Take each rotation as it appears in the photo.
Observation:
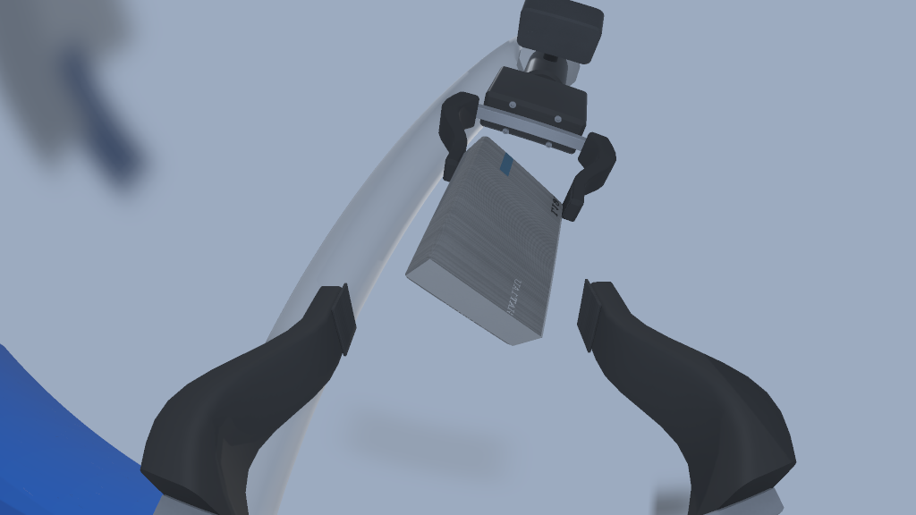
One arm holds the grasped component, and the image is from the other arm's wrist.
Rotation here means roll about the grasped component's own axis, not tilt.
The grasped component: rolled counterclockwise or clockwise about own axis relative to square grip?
Clockwise

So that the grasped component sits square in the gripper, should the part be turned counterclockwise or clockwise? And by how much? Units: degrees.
Counterclockwise, 30°
